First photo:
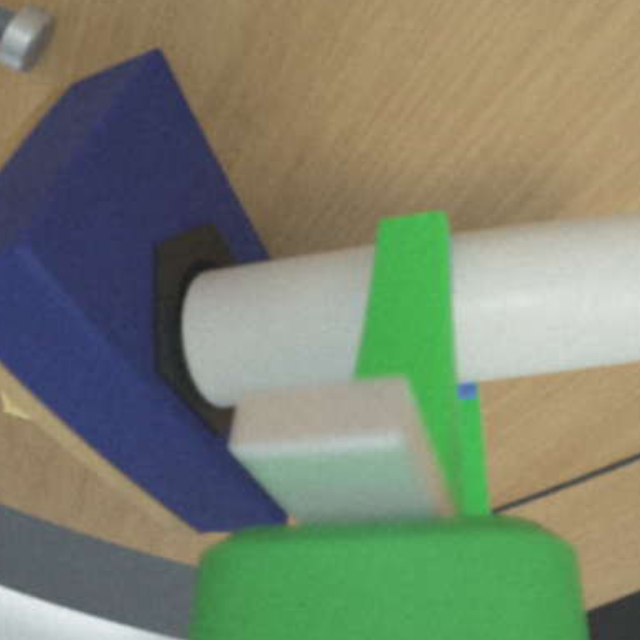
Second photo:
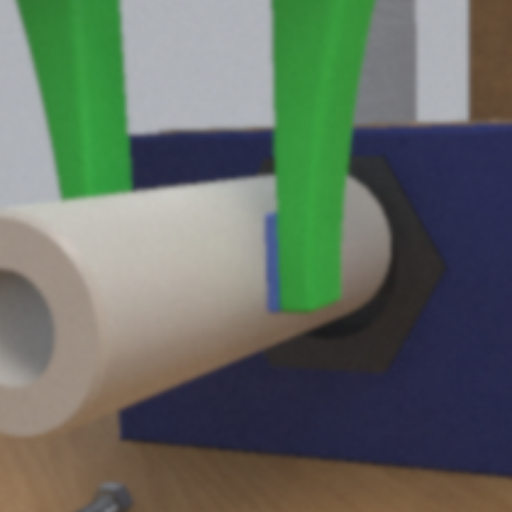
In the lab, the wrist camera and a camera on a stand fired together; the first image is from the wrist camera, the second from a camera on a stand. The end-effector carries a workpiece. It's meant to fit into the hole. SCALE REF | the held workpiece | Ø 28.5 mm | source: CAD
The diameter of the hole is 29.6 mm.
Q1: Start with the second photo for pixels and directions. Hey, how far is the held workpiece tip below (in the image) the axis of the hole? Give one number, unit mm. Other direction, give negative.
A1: -4.1

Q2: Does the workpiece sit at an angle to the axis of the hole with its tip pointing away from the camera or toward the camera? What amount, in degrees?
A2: Toward, 3°

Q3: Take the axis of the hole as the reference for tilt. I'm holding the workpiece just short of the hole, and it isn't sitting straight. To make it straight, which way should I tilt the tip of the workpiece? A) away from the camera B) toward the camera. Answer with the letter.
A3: A

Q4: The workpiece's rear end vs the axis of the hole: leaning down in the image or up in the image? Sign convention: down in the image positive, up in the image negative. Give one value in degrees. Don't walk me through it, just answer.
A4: -1

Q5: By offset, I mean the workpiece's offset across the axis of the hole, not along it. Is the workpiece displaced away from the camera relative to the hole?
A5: No

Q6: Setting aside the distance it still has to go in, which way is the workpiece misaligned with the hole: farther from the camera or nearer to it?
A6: Nearer
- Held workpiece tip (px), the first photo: (217,338)
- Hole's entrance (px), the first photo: (215,325)
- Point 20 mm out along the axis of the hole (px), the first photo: (297,310)
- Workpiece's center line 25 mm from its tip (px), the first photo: (328,325)
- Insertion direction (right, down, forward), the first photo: [-0.98, 0.16, 0.15]
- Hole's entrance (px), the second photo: (324,265)
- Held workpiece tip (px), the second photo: (321,244)
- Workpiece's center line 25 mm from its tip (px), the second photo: (262,259)
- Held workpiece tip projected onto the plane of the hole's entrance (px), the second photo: (324,243)
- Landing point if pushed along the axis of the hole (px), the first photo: (210,340)
